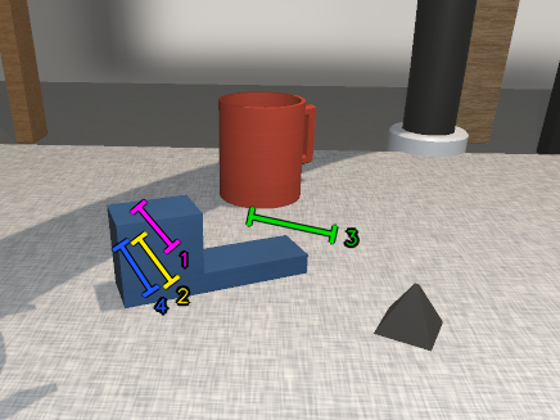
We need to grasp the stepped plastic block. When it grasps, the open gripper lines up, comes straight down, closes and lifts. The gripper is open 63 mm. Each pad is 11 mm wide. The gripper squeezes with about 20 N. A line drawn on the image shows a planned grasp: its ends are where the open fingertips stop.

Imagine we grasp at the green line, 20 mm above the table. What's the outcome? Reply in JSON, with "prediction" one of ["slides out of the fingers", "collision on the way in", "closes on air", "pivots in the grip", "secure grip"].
{"prediction": "closes on air"}
